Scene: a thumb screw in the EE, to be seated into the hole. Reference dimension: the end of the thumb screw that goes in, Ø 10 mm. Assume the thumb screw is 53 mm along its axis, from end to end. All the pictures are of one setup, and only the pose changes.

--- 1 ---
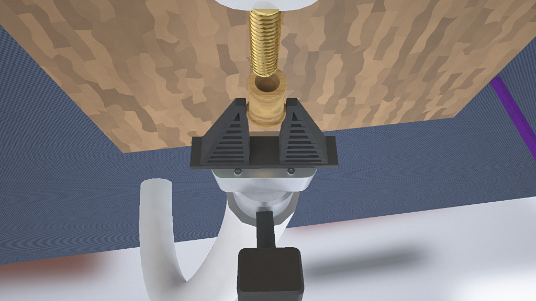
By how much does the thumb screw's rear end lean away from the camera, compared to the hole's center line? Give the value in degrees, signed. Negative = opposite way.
-3
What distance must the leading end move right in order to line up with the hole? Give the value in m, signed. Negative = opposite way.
0.001
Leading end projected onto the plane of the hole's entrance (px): (263,83)
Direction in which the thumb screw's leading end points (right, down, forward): [-0.03, 0.34, 0.94]

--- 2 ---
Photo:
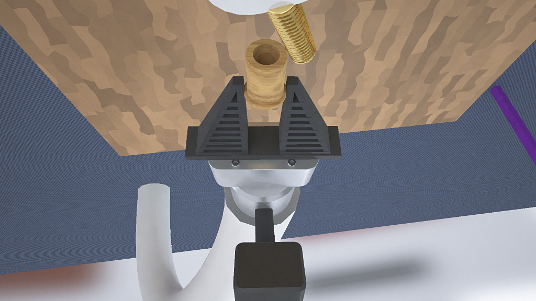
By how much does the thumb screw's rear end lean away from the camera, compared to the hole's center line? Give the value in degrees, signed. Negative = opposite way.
-14
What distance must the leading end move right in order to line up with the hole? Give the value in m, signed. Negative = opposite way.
-0.013
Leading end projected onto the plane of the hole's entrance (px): (301,58)
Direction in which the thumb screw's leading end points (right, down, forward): [0.32, 0.20, 0.93]

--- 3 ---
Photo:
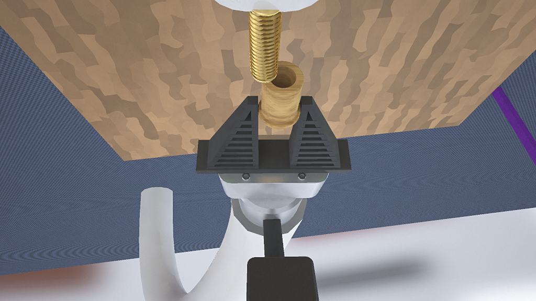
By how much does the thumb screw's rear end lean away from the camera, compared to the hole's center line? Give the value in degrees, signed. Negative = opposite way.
0
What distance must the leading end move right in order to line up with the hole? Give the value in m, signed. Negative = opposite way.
0.007
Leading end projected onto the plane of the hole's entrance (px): (263,79)
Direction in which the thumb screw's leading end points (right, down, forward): [-0.03, 0.41, 0.91]
